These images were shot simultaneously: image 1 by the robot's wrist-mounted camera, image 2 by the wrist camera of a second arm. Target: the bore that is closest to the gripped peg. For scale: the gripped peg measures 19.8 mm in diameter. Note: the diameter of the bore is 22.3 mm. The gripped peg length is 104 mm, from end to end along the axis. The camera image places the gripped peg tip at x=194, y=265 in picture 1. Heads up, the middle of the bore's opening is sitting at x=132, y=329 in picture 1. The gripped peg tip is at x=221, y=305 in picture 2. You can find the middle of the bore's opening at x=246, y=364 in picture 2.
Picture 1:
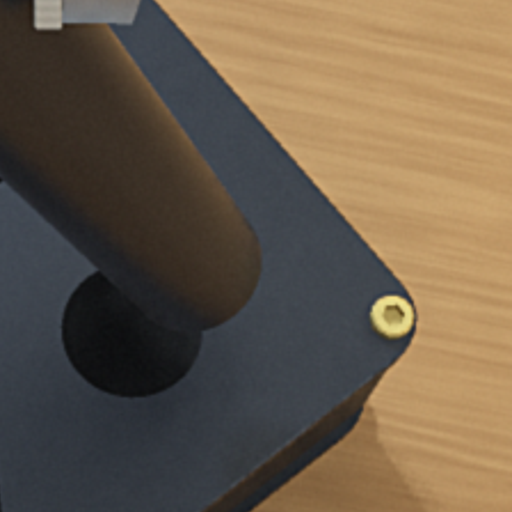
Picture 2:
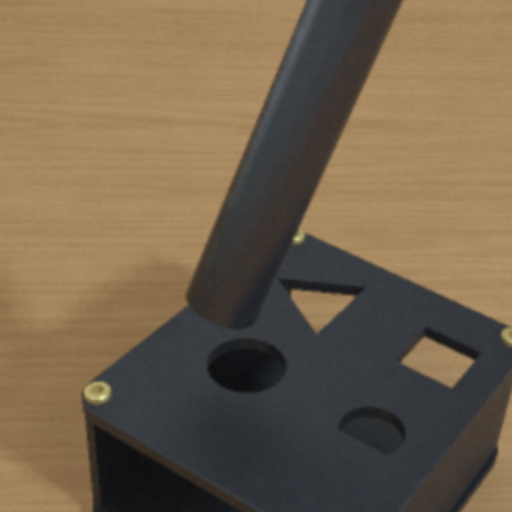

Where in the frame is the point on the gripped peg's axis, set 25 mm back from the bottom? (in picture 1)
x=142, y=206
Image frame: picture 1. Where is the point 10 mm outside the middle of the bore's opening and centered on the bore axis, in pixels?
x=134, y=308
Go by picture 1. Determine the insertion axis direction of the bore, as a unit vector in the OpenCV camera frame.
[-0.04, 0.27, 0.96]
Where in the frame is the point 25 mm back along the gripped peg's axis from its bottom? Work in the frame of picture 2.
x=256, y=226
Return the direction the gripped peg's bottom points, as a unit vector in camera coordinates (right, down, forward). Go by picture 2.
[-0.40, 0.79, 0.46]
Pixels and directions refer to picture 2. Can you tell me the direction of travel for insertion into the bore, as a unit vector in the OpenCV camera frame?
[-0.10, 0.77, 0.63]
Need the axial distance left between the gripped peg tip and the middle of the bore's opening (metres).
0.024
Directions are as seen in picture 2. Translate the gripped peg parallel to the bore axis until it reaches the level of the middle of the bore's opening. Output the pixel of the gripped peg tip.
x=220, y=373
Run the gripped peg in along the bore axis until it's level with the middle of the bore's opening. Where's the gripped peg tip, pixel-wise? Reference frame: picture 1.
x=182, y=320
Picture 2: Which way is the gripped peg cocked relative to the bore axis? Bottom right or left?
left
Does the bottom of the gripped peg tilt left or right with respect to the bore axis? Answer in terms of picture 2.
left
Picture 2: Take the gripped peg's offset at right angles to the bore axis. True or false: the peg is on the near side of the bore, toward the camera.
True
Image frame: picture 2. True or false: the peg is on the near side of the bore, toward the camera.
True
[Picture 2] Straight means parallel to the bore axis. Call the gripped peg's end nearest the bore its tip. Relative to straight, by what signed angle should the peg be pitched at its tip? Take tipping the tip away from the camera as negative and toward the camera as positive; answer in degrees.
-8°
